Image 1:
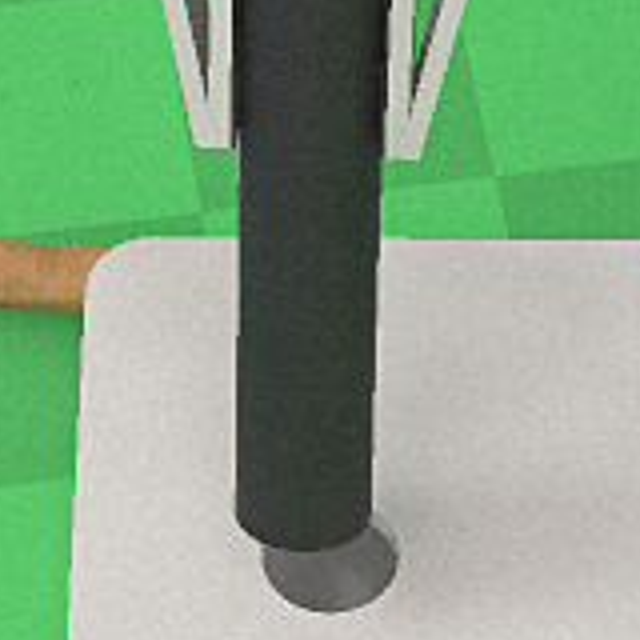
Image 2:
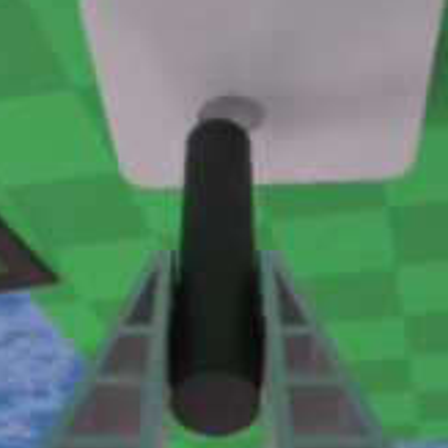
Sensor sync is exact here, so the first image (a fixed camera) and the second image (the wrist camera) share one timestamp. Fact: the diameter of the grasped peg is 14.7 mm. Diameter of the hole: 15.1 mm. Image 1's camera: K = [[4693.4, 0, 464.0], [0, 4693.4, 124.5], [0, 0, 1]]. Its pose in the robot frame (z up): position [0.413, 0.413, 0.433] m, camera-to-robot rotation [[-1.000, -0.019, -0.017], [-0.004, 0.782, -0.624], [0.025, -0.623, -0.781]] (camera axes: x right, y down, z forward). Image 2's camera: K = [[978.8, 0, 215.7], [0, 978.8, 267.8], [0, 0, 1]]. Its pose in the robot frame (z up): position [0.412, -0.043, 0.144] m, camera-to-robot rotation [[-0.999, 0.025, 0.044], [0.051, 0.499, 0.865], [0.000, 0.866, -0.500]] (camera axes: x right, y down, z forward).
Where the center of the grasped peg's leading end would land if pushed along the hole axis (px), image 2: (218, 117)
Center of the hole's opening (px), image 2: (231, 116)
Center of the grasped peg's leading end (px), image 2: (218, 147)
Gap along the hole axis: 8.4 mm
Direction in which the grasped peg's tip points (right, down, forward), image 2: [0.01, -0.62, 0.78]

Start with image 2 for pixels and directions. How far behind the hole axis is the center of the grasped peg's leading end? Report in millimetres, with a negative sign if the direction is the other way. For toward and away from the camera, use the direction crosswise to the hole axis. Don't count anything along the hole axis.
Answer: +0.2

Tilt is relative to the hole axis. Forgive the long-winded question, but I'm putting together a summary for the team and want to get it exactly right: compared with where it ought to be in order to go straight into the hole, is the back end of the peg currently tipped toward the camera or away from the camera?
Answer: Toward

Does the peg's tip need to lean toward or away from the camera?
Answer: It needs to lean toward the camera.
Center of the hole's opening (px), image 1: (330, 555)

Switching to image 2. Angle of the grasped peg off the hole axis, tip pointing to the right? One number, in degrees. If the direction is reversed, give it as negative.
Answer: 0
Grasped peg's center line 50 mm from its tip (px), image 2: (216, 291)
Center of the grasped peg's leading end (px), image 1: (302, 512)
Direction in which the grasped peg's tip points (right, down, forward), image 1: [-0.04, 0.87, 0.50]
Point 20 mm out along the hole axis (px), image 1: (330, 450)
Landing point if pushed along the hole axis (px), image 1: (303, 555)
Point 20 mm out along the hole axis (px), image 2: (232, 189)

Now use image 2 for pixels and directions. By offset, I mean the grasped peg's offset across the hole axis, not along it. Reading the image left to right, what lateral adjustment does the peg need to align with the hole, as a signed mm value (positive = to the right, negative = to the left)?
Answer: +3.0 mm
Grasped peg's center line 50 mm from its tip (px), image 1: (311, 108)

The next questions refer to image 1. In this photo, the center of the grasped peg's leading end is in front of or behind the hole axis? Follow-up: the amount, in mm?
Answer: 0.0 mm
